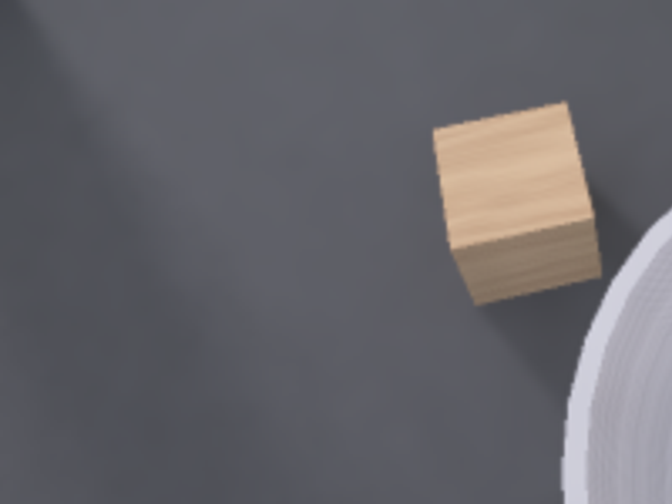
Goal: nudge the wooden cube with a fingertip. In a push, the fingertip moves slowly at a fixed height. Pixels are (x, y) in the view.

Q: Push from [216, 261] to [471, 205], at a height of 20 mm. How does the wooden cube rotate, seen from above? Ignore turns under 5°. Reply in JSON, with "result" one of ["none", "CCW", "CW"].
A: {"result": "none"}
